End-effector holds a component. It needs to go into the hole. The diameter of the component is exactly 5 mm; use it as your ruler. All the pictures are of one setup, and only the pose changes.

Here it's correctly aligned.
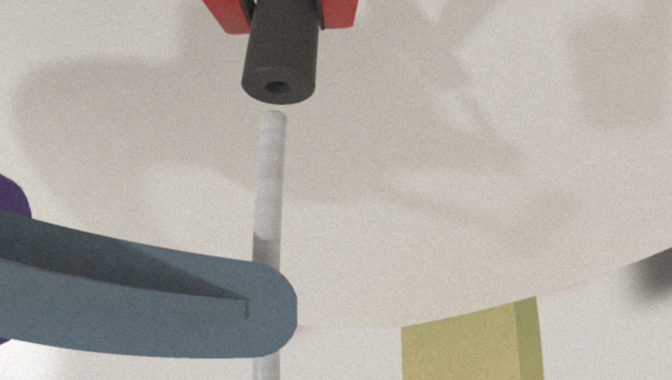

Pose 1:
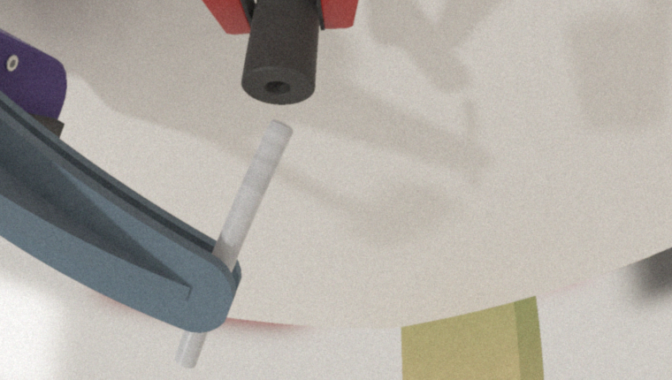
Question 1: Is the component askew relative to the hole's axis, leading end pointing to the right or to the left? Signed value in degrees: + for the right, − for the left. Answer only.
21
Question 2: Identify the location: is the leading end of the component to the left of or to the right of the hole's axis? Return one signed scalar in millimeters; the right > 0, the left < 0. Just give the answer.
1.7
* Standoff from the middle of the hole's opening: 7.5 mm

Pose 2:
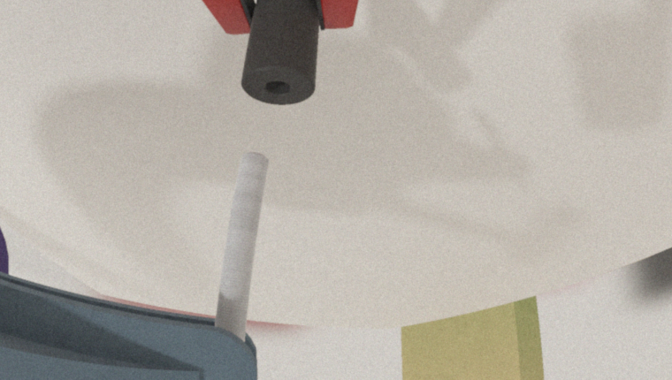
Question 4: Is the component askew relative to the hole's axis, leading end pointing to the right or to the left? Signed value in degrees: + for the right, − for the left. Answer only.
6
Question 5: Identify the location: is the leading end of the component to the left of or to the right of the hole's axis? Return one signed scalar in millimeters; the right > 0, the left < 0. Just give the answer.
-2.8
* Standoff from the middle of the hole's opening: 15.6 mm

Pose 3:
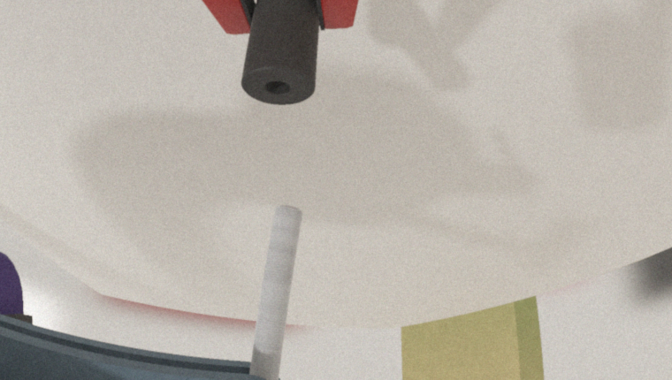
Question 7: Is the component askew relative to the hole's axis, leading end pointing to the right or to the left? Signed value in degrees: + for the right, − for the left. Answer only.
8
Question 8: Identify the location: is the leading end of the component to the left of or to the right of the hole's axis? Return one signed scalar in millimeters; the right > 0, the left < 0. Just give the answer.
3.8
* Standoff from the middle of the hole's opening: 23.7 mm

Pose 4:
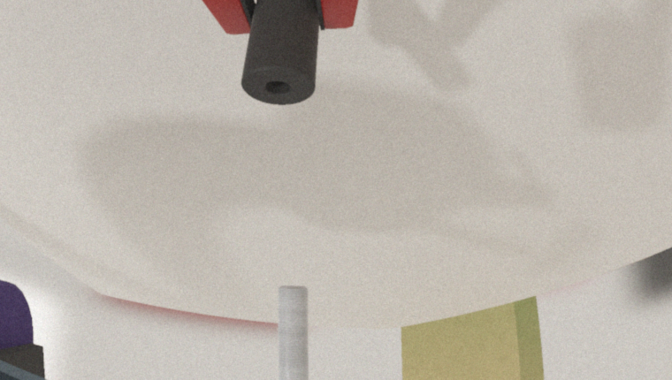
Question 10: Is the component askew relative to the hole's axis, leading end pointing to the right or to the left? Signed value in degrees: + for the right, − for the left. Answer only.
0
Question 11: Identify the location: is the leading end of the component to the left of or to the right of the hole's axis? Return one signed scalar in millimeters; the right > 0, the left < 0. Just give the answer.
4.6
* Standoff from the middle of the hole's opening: 37.3 mm

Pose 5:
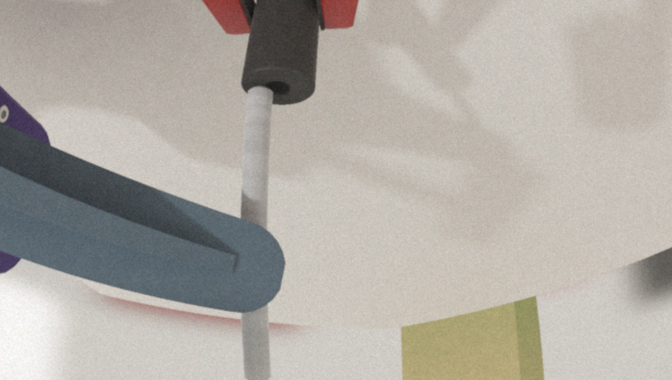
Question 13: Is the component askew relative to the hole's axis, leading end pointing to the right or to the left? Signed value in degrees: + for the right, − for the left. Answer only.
-2
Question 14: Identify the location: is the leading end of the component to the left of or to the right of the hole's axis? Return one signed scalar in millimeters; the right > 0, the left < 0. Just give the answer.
-3.3
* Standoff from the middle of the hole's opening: 0.7 mm

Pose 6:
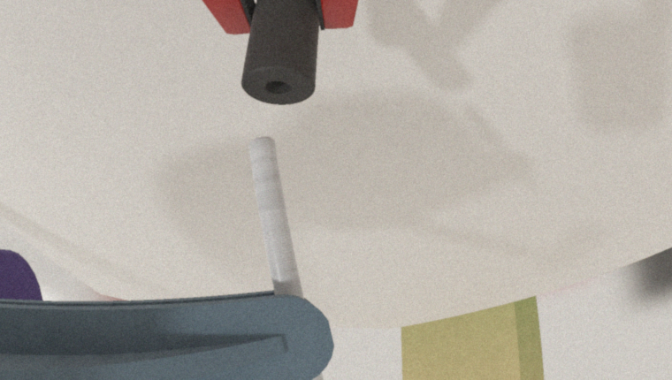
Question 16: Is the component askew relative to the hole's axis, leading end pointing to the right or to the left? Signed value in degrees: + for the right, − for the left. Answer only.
-13
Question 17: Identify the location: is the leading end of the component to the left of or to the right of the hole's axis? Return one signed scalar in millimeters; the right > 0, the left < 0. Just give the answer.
-2.2
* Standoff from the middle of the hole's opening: 11.1 mm

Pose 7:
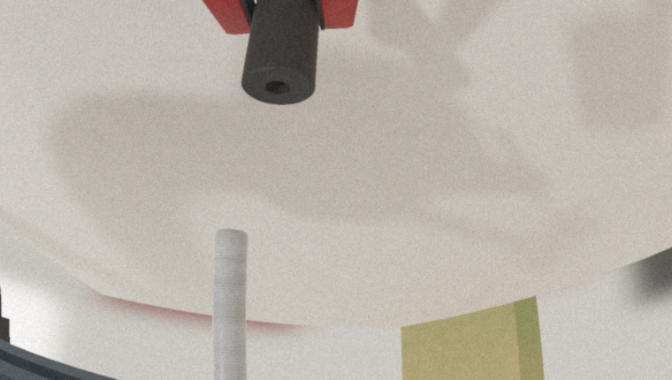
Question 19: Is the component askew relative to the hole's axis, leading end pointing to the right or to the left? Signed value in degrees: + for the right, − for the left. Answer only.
0
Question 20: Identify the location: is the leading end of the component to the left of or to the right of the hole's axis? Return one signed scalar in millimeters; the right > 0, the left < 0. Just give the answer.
-5.7
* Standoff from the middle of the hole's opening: 29.5 mm
